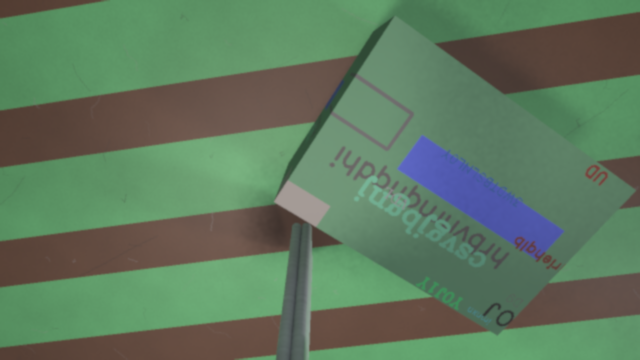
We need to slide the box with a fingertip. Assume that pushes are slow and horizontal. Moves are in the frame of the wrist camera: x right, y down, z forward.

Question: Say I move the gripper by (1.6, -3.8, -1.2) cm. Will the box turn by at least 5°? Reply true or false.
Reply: true

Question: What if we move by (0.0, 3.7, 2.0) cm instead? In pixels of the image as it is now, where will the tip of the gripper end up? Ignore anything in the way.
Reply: (304, 316)
